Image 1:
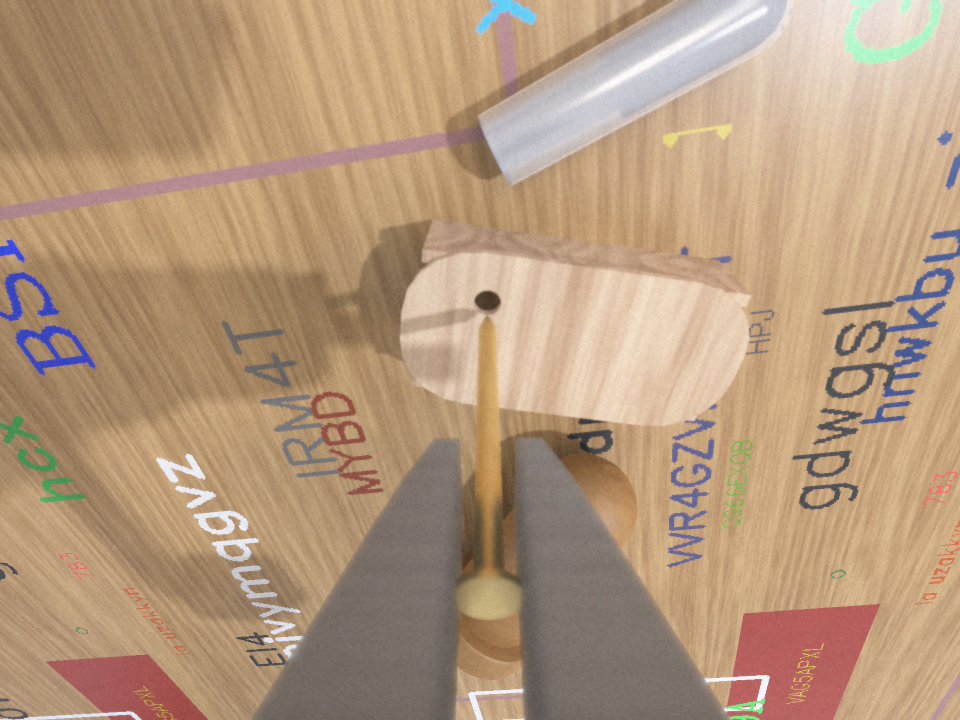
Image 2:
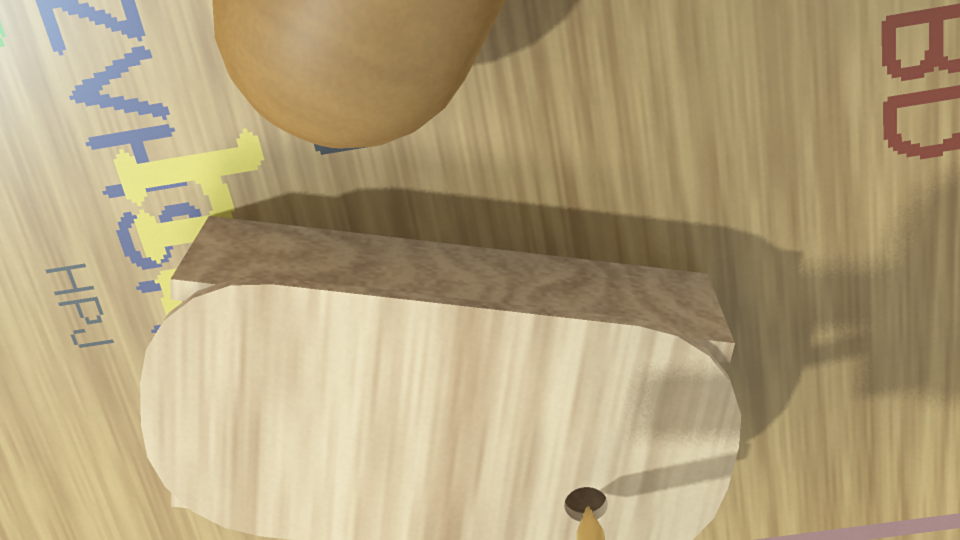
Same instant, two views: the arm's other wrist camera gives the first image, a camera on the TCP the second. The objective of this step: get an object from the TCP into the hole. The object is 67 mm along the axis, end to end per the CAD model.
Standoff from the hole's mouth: 3 mm
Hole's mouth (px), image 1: [487, 302]
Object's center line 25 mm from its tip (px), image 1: [487, 382]
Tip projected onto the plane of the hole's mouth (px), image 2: [586, 493]
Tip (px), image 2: [587, 508]
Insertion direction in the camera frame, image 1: [0.02, -0.53, 0.85]
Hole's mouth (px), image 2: [586, 504]
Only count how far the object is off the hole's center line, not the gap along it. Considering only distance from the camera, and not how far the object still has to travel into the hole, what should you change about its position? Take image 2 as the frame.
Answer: Move it farther from the camera
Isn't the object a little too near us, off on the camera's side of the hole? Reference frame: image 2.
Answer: Yes
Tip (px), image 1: [487, 316]
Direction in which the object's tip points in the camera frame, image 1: [0.00, -0.54, 0.84]
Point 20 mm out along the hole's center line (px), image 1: [485, 349]
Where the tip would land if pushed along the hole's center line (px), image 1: [487, 310]
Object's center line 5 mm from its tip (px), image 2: [590, 531]
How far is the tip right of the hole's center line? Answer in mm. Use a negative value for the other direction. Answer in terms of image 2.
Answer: 0
